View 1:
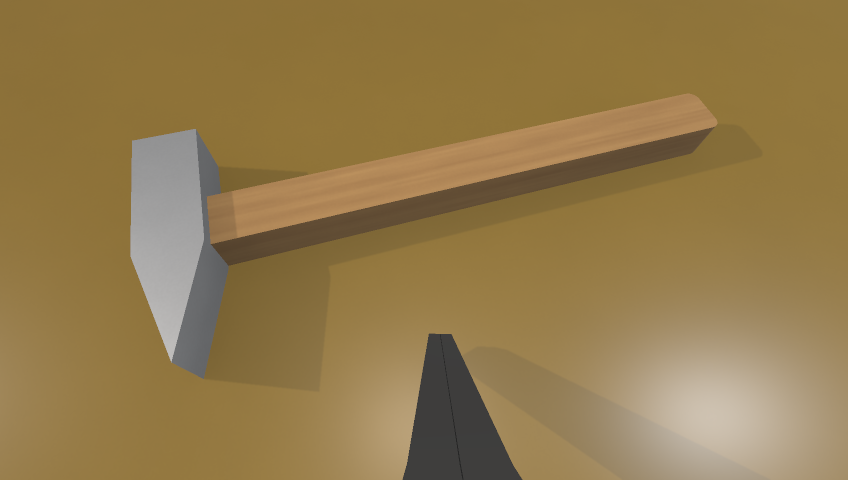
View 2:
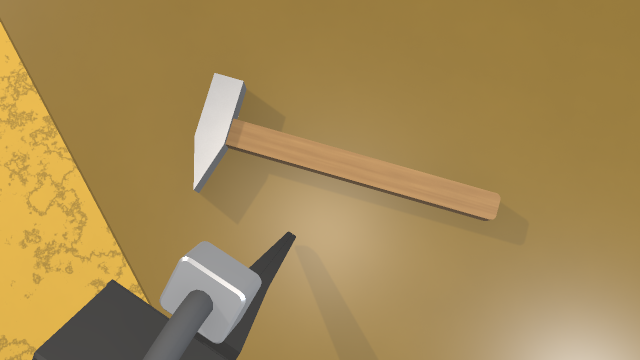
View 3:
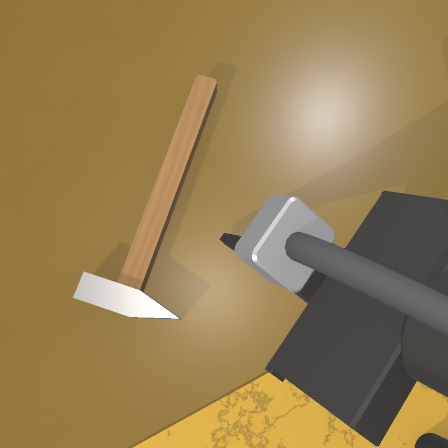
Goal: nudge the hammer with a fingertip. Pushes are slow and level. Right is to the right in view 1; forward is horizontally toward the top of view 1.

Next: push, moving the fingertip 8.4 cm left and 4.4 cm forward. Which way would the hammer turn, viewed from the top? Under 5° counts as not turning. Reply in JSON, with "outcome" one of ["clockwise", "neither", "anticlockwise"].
{"outcome": "neither"}

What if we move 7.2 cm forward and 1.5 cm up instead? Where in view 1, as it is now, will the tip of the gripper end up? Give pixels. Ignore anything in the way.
[438, 137]

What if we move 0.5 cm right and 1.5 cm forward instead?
[453, 299]

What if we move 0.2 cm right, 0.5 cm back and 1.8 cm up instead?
[451, 342]
